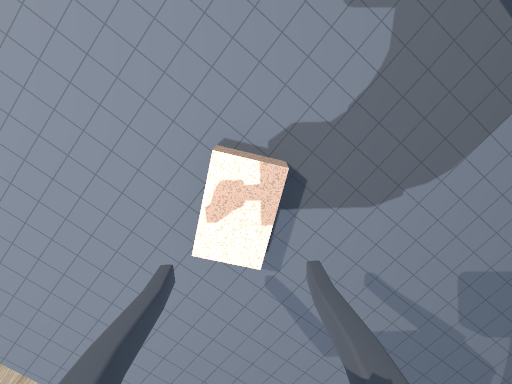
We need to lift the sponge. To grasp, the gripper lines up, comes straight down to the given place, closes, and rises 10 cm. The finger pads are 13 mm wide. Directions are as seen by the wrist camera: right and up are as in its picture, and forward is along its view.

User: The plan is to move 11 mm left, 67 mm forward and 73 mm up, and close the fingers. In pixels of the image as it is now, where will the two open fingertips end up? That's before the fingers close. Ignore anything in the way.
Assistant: [183, 164] and [279, 161]

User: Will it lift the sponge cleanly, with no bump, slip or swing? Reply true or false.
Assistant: false

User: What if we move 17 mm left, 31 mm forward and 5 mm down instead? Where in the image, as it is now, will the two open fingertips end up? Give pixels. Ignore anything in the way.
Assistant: [163, 269] and [275, 266]

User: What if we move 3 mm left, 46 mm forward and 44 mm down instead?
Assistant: [186, 315] and [291, 312]

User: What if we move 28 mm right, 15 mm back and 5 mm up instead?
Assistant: [217, 273] and [361, 269]

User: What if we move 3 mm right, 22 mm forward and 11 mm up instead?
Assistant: [187, 248] and [304, 245]
